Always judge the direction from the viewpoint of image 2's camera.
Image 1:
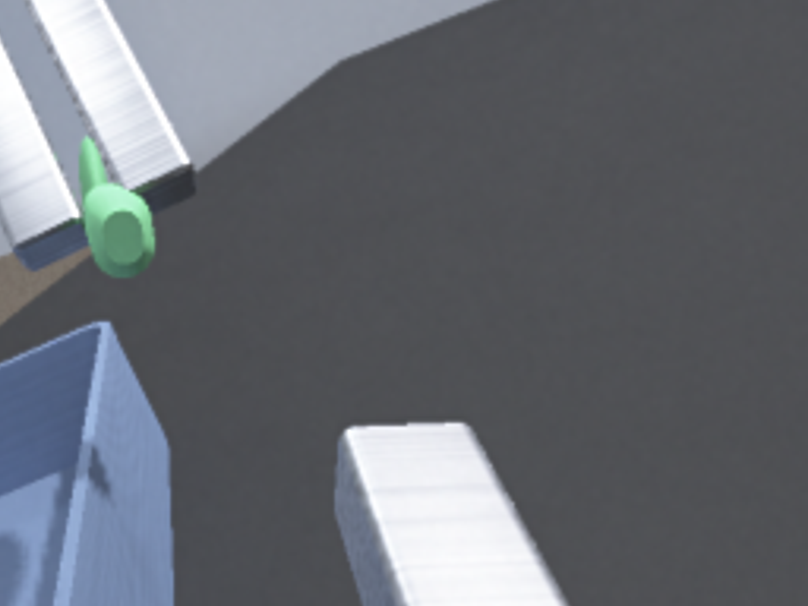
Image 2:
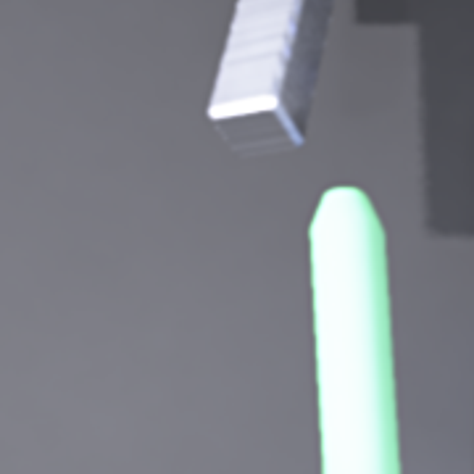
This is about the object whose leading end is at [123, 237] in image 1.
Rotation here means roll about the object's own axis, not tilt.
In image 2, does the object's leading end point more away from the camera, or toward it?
Away
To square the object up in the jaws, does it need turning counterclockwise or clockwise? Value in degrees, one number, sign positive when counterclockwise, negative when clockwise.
-17
